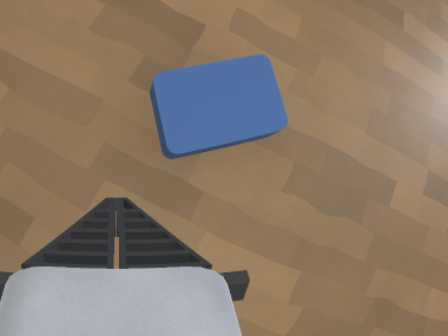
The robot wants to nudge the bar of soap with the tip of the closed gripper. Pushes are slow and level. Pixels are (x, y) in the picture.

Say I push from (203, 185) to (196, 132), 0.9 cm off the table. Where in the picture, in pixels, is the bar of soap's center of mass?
(217, 106)

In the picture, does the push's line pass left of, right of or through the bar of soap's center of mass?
Left of it

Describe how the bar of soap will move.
It slides, and turns clockwise by about 10° (seen from above).
